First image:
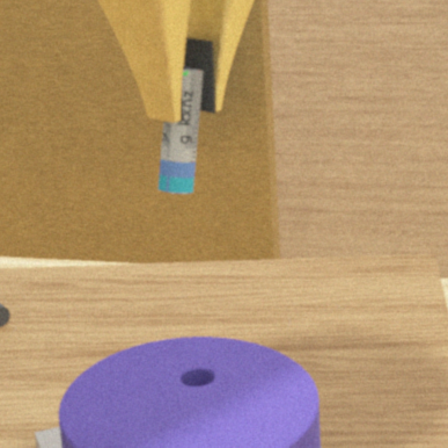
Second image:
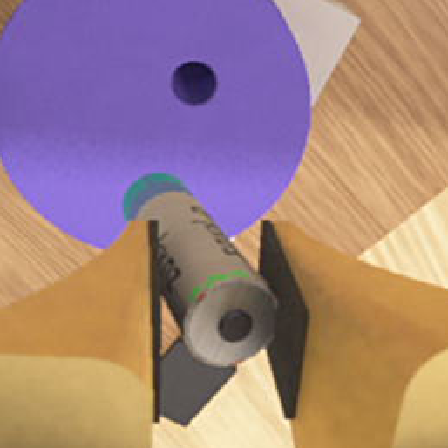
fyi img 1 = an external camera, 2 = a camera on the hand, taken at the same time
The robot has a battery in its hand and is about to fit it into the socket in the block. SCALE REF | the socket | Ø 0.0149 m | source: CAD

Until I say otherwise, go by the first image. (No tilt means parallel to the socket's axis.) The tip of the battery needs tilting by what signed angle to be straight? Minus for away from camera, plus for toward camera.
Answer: -16°
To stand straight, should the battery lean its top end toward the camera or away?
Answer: toward
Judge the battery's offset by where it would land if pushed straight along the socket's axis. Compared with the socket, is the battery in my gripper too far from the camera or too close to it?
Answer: It's too close to the camera.
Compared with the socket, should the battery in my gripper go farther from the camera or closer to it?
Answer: It should go farther from the camera.
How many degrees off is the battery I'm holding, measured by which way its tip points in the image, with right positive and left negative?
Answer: -9°
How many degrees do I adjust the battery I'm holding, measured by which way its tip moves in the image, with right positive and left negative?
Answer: 9°
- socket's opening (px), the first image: [197, 376]
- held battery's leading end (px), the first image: [175, 191]
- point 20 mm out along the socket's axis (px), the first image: [194, 335]
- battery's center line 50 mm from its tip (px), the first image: [185, 68]
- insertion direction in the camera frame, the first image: [0.07, 0.94, 0.33]
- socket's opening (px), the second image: [193, 83]
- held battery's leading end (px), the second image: [155, 205]
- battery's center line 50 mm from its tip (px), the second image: [233, 324]
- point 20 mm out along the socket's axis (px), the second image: [191, 102]
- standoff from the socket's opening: 89 mm
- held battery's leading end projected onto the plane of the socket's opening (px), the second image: [178, 84]
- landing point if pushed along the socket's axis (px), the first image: [189, 381]
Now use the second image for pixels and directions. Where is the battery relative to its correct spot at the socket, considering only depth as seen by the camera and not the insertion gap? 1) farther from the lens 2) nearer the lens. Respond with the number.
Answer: 1
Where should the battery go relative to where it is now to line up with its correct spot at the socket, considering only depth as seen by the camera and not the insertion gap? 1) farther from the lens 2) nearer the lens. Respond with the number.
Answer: 2
